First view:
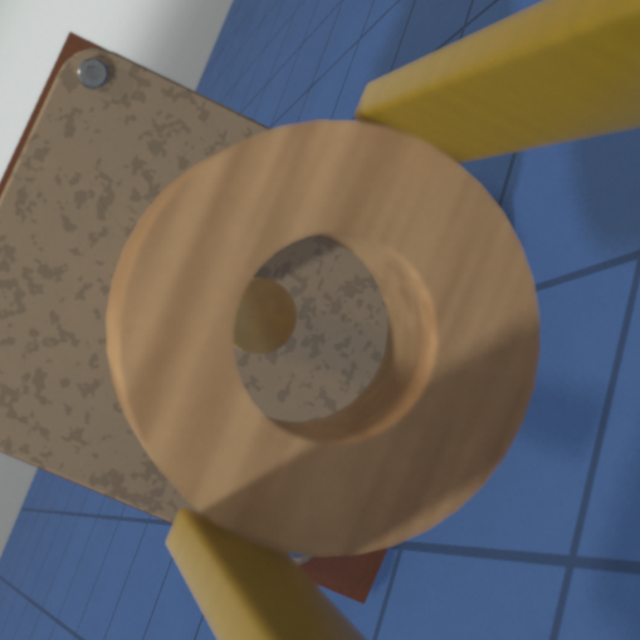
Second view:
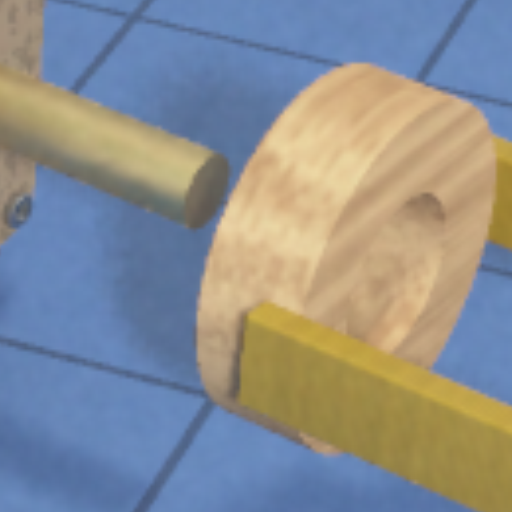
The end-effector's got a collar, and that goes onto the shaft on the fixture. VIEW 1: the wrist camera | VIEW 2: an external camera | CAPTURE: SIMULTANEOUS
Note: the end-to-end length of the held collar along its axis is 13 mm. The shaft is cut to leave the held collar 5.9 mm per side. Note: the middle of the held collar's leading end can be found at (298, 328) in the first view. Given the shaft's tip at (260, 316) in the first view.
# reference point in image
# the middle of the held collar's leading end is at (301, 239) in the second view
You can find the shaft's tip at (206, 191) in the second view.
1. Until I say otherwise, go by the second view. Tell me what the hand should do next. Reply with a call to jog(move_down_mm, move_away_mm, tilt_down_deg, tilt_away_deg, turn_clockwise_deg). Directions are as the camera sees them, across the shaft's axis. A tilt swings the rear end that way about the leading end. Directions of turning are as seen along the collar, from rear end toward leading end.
jog(-0.9, -0.6, 0, 0, 0)
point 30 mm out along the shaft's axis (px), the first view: (337, 335)
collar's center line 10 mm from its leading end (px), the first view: (326, 335)
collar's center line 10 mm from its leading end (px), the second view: (372, 269)
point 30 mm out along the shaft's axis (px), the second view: (418, 280)
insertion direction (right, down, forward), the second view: [-0.80, -0.38, 0.47]
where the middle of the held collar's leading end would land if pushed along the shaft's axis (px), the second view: (206, 199)
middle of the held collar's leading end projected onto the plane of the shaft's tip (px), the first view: (267, 319)
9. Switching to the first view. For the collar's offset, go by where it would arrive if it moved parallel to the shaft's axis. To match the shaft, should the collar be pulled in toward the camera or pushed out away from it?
Pulled in
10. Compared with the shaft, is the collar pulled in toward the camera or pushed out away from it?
Pushed out
